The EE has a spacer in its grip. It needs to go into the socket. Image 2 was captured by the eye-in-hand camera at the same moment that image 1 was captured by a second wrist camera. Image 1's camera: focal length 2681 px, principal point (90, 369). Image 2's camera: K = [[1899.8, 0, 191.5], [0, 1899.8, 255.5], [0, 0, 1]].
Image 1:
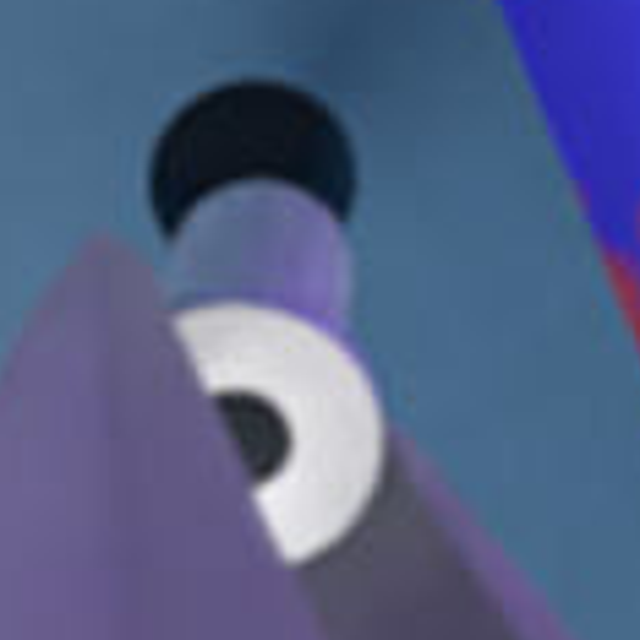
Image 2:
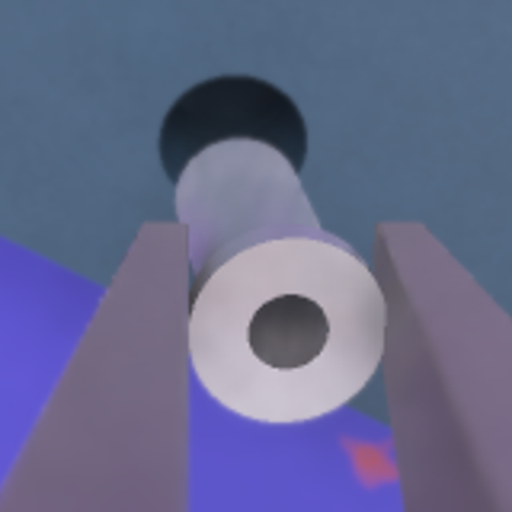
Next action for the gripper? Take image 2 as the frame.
Swing the spacer's rear end 5 degrees left and 5 degrees away from the camera, pivoting on its tip. Move the spacer 1 mm away from the camera. Then guide it straight in.

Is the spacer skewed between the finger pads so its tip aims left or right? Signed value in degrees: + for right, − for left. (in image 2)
-6
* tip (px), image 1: (260, 266)
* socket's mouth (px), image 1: (252, 181)
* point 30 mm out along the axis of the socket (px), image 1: (312, 403)
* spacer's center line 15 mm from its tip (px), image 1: (242, 394)
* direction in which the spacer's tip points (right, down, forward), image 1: [0.10, -0.36, 0.93]
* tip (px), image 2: (237, 198)
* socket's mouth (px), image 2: (233, 144)
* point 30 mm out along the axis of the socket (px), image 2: (262, 380)
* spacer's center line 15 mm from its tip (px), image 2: (274, 296)
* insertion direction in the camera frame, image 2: [-0.03, -0.46, 0.89]
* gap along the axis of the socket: 10 mm
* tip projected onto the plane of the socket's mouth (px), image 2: (229, 130)
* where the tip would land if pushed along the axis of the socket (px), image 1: (244, 201)

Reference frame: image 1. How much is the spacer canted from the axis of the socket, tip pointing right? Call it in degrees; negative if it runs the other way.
7

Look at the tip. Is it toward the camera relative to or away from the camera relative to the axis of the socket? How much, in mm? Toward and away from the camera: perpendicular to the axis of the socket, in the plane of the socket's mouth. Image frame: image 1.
away, 1 mm

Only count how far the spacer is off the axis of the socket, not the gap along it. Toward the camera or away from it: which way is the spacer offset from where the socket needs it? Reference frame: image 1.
Away
